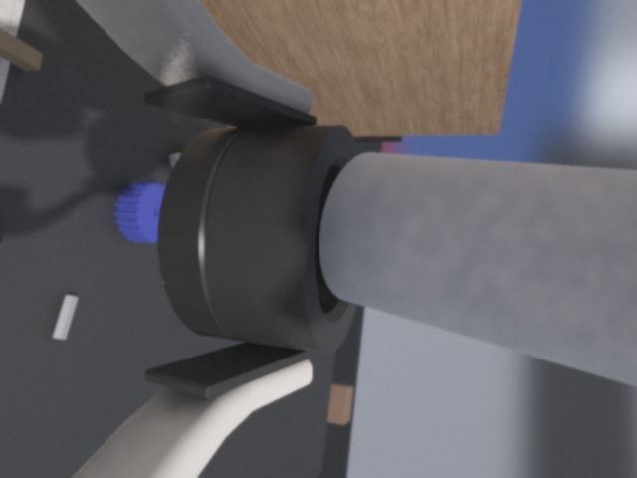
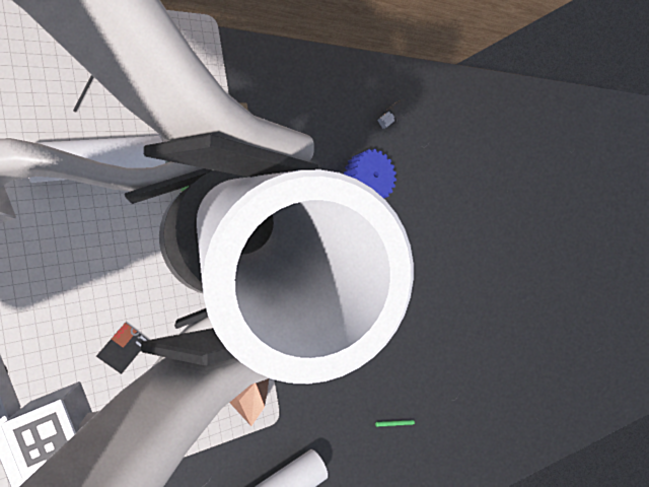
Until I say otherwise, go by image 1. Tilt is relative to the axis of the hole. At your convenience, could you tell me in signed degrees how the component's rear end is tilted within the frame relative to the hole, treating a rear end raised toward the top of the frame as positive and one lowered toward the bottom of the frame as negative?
-7°

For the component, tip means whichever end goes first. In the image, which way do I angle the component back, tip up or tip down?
Tip down

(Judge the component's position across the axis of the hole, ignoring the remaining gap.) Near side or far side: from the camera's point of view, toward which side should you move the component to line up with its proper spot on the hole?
Far side

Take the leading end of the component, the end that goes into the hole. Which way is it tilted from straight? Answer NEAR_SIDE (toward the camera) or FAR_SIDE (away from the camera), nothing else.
FAR_SIDE

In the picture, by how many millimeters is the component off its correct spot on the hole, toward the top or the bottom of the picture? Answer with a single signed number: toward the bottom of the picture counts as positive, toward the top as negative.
-2 mm
